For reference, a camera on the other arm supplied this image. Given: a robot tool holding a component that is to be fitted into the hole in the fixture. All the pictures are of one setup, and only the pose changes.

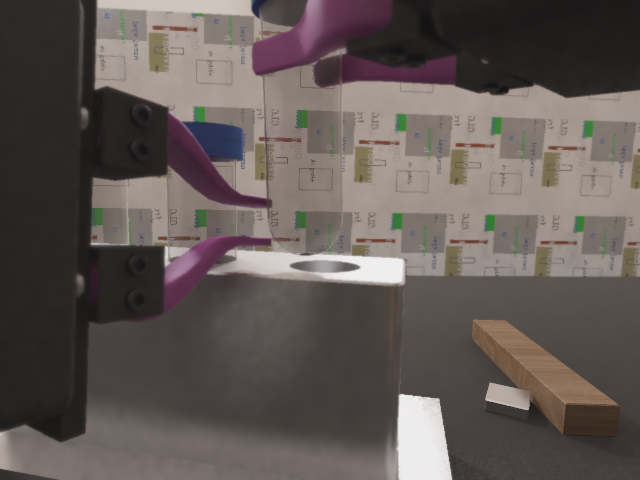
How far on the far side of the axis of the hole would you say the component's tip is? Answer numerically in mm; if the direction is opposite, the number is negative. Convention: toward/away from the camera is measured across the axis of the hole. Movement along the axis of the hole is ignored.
-7.3
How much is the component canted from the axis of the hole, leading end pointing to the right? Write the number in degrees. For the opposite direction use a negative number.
2

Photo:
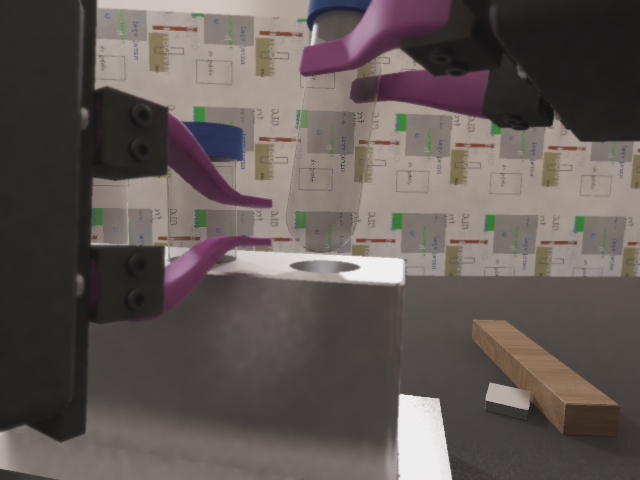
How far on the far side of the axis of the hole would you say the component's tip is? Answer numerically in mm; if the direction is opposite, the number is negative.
-3.1
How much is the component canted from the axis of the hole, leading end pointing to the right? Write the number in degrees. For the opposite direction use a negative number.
-8

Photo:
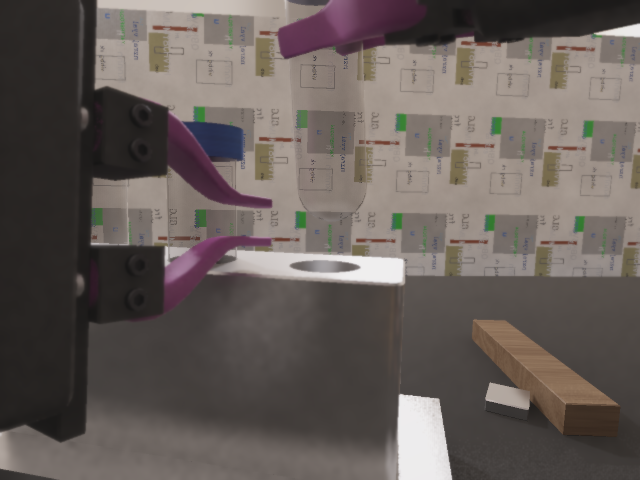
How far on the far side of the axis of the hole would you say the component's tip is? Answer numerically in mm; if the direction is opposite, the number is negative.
3.7
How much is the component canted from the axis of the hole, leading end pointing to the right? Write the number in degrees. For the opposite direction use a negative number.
4

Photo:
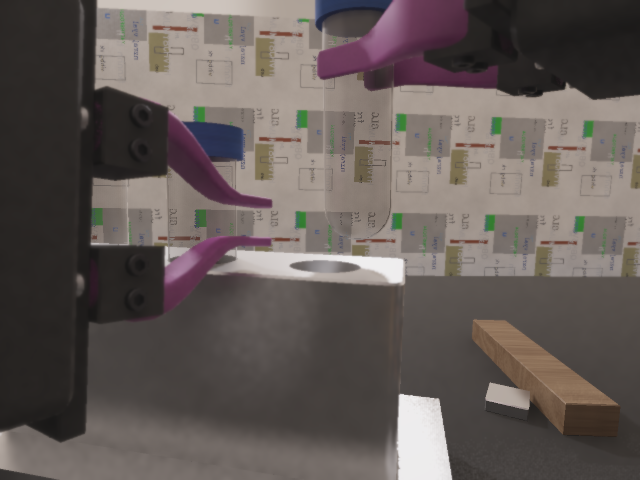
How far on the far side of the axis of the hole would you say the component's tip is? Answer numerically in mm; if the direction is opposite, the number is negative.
11.6
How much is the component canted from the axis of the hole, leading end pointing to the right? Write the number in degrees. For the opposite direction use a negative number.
2

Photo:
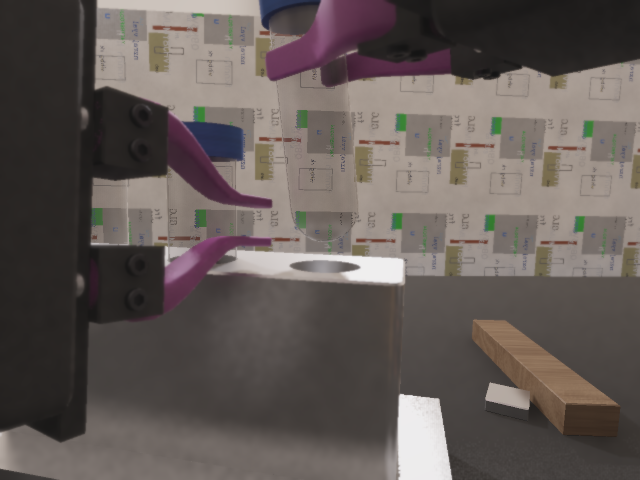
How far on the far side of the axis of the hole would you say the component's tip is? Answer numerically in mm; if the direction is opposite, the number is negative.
6.6
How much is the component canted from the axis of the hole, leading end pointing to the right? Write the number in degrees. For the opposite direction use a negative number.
7

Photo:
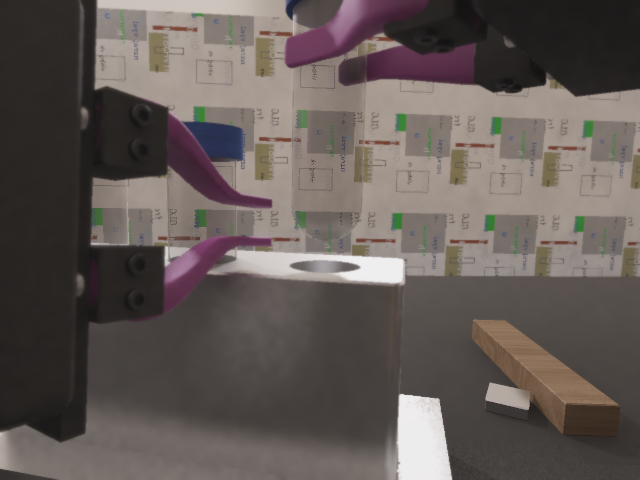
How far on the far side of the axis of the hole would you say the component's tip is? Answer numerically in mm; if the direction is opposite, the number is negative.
0.0
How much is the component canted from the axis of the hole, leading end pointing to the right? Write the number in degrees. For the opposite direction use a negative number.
0

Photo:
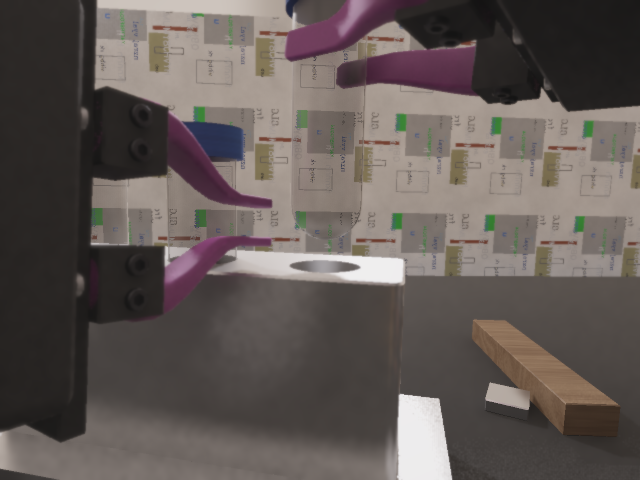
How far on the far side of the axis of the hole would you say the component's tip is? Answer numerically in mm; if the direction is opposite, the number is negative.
-0.1
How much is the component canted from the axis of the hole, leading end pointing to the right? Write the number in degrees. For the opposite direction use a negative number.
0
